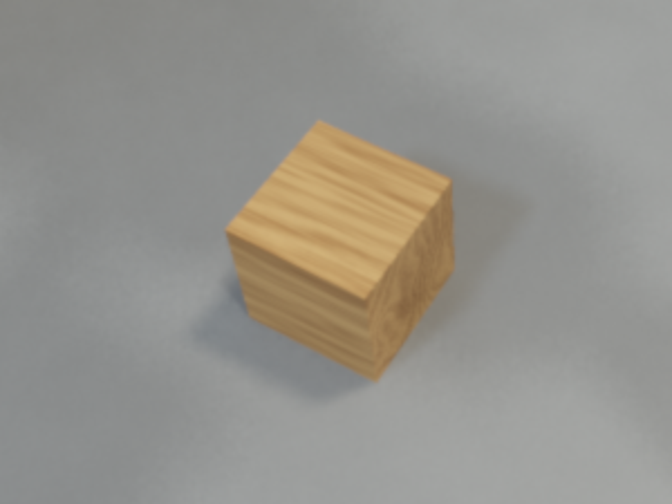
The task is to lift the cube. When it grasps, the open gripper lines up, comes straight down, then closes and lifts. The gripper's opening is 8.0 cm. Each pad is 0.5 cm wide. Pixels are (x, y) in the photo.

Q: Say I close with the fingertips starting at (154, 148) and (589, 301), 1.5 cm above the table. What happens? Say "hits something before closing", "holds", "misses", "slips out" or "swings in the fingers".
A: holds
